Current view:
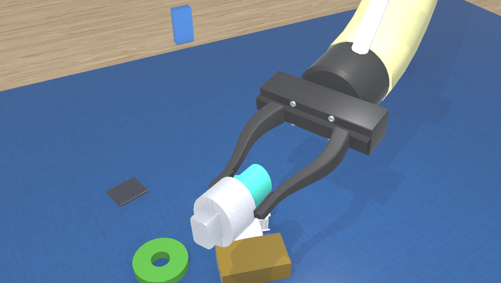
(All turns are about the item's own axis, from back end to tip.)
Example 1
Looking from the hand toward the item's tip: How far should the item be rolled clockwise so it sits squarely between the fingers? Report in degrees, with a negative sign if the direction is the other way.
-6
